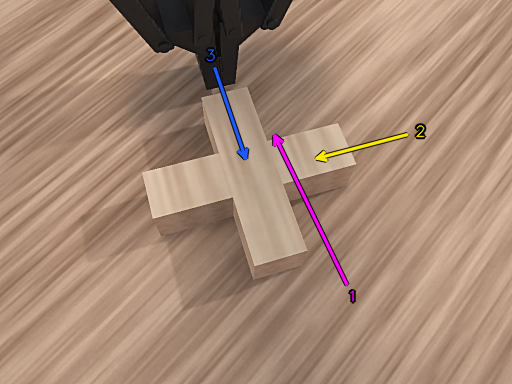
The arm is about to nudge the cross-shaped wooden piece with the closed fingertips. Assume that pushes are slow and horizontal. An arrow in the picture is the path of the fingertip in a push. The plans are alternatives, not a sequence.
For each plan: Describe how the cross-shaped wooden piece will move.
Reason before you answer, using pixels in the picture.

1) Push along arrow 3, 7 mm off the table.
Center of mass: (250, 179)
Path: (214, 68) to (245, 158)
Looking along the push, its line passes 1 mm left of the center of mass.
That leaves almost no lever to turn it.
Answer: It slides along with almost no turn.

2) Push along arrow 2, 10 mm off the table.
Center of mass: (250, 179)
Path: (406, 134) to (317, 158)
Looking along the push, its line passes 1 mm right of the center of mass.
That leaves almost no lever to turn it.
Answer: It slides along with almost no turn.
